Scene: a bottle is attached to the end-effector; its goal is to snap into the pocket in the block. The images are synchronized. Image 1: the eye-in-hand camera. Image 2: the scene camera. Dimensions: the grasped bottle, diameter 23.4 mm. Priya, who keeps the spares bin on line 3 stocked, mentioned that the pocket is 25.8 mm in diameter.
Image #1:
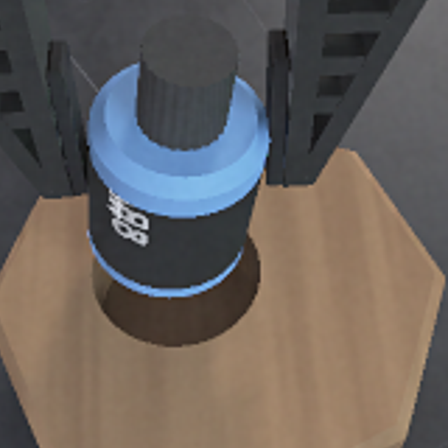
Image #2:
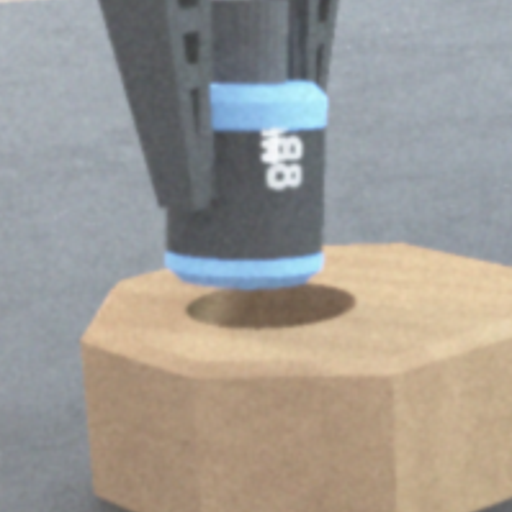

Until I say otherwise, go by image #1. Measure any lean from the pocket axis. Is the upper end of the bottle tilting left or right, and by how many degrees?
Right, 7 degrees

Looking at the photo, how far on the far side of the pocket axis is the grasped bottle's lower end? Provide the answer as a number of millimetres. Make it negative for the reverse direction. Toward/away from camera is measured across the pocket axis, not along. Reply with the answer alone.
3.9

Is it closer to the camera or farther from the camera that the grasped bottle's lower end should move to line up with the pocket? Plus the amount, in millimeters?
closer, 3.9 mm
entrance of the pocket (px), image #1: (175, 270)
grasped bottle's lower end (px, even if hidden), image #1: (165, 235)
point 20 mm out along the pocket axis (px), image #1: (168, 195)
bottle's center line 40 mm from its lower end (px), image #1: (189, 53)
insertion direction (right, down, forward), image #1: [-0.01, 0.59, 0.81]
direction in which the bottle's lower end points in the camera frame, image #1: [-0.14, 0.59, 0.80]
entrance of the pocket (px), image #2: (271, 304)
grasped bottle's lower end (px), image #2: (243, 278)
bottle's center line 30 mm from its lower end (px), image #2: (246, 73)
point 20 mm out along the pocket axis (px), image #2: (264, 173)
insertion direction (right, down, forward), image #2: [0.07, 0.92, 0.39]
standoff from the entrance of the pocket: 4.1 mm
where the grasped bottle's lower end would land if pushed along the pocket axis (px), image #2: (245, 304)
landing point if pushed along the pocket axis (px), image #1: (167, 249)
